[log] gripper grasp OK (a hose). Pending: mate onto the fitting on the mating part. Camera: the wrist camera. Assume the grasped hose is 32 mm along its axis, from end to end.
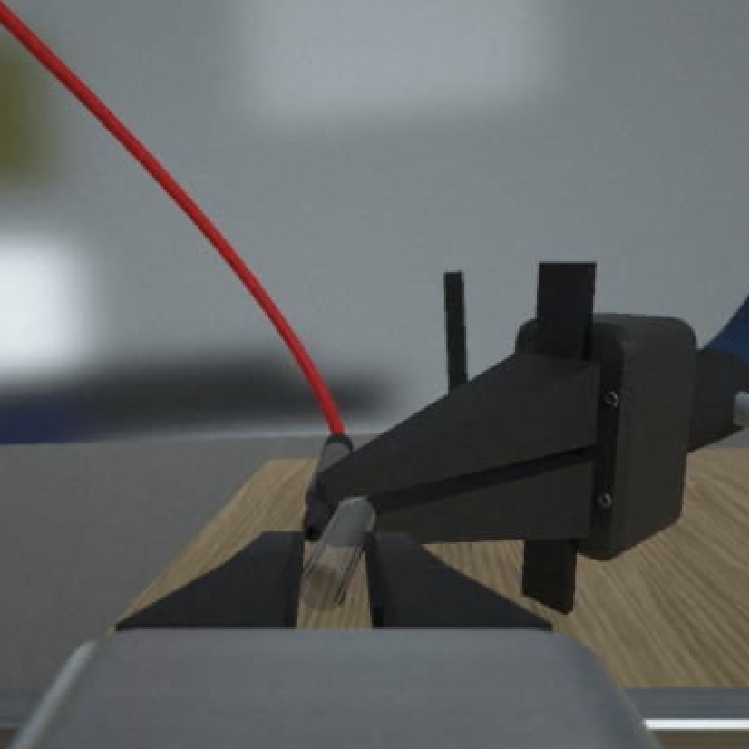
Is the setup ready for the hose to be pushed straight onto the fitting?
Not yet. Tilt the hose's rear end 7° right, pivoting on its leading end. Move the hose 8.6 mm left and 8.4 mm away from the camera. Then guide it straight on.
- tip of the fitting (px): [311, 533]
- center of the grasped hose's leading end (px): [356, 514]
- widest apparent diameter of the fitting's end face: 20 px
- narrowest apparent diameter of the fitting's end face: 19 px
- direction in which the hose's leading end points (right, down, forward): [0.22, -0.15, 0.96]
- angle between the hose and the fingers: 13°
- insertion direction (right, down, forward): [0.10, -0.16, 0.98]
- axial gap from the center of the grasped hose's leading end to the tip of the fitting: 3.4 mm
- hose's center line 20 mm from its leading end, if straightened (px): [349, 557]
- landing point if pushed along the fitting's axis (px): [357, 508]
